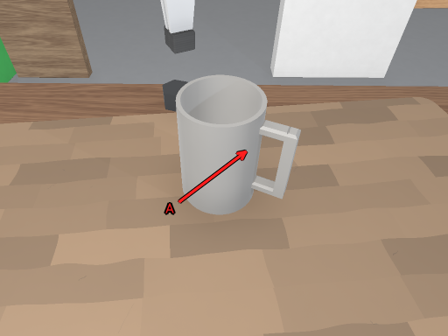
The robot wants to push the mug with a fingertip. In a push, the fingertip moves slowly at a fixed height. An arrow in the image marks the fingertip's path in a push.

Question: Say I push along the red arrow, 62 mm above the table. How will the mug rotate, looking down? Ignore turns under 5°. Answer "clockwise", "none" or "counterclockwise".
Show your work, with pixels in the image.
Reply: The push goes from (179, 201) to (245, 152).
In the image, it goes mostly right.
The center of mass is at (225, 153). Projected to the push's height, it's at (226, 140).
The push's line passes below the center of mass.
Pushing right, below the center of mass, turns it counterclockwise.
Answer: counterclockwise
